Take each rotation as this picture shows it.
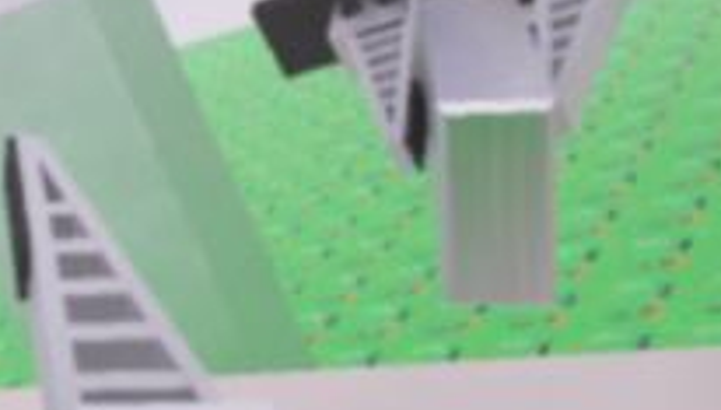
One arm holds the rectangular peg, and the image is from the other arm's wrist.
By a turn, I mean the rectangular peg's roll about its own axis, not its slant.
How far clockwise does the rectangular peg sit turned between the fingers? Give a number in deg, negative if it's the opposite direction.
18.8
